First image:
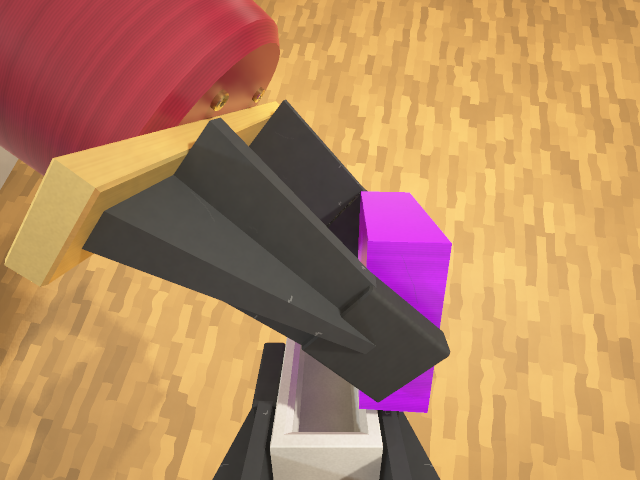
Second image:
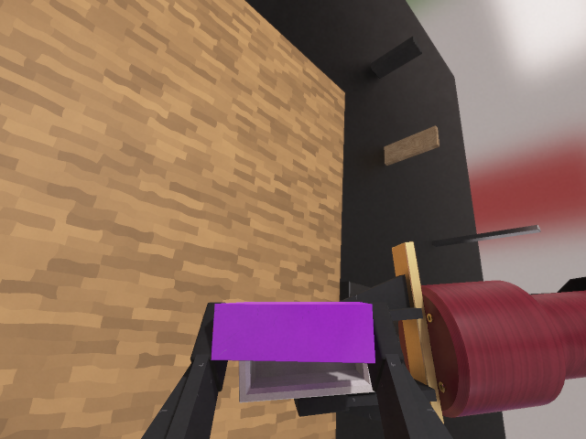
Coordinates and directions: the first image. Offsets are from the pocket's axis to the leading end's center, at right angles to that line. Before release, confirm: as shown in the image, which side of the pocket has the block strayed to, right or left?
Right
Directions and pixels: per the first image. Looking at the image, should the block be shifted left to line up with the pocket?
Yes
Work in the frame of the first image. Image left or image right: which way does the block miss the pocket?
Image right
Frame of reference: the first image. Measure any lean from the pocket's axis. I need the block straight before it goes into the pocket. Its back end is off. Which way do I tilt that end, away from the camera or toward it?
Toward the camera.
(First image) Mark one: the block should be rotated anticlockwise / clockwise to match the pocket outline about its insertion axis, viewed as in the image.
anticlockwise
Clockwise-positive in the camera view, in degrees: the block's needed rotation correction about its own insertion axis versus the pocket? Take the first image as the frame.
-4°
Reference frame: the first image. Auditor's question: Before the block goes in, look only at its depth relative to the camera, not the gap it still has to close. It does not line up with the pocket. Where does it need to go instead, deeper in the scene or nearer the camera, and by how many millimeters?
Nearer the camera, 2.4 mm
